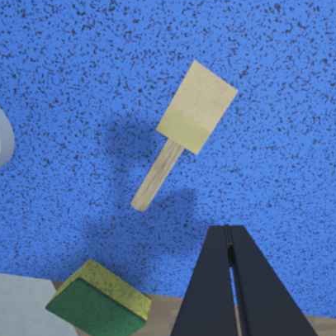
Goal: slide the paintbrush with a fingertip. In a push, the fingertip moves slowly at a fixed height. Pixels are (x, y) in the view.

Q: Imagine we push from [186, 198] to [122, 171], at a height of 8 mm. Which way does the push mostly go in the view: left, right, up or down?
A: left

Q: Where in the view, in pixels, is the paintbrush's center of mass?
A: [180, 136]

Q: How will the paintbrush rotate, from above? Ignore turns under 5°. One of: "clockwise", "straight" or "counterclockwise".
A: clockwise
